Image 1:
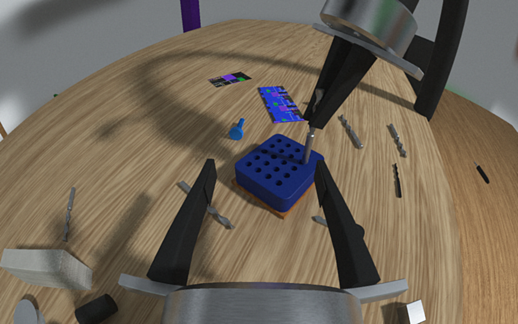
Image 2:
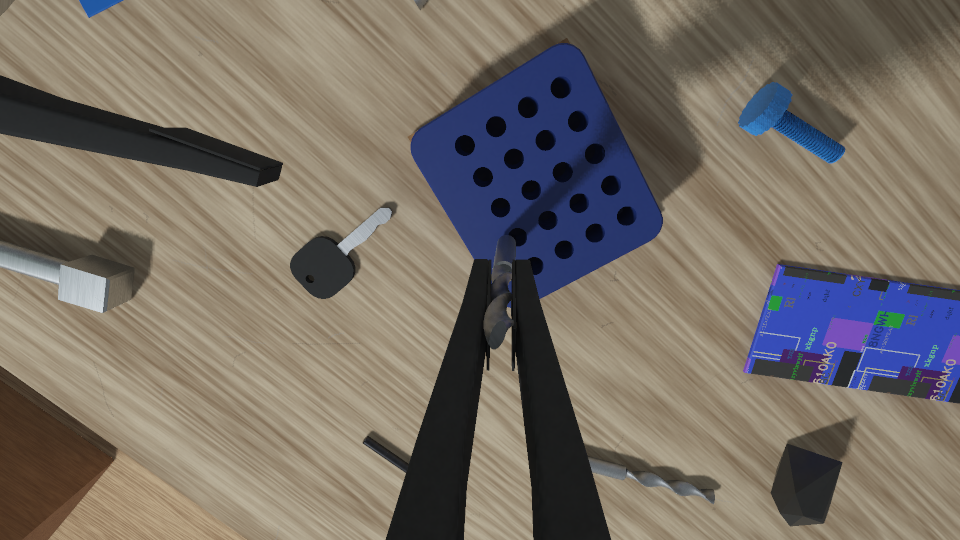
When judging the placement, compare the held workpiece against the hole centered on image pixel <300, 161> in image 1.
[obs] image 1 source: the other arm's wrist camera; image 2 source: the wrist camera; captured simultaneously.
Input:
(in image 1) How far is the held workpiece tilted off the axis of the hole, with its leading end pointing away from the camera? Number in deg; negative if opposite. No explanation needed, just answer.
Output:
1
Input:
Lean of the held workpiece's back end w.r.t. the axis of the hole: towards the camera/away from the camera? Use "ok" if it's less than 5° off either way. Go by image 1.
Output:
ok
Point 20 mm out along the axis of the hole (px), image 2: (519, 249)
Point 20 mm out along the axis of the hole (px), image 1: (303, 147)
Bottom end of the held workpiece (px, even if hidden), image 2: (506, 243)
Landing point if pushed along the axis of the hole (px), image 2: (506, 242)
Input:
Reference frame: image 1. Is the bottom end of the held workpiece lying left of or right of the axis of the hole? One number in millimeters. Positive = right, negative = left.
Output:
4.1
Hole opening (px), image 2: (517, 237)
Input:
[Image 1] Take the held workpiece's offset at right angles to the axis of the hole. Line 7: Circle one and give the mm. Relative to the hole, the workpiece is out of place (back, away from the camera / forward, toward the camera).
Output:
Forward, toward the camera, 2.3 mm
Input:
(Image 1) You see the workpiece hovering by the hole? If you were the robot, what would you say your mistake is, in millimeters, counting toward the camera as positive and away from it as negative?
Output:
+2.3 mm
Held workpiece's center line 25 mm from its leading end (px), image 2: (504, 261)
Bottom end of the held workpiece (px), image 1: (304, 162)
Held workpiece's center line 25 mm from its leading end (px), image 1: (308, 144)
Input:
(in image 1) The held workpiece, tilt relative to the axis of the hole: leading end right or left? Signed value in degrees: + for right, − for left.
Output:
-1
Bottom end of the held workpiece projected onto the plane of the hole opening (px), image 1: (304, 163)
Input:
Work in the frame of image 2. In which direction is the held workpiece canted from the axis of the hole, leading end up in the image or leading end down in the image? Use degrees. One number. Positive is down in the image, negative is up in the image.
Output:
0
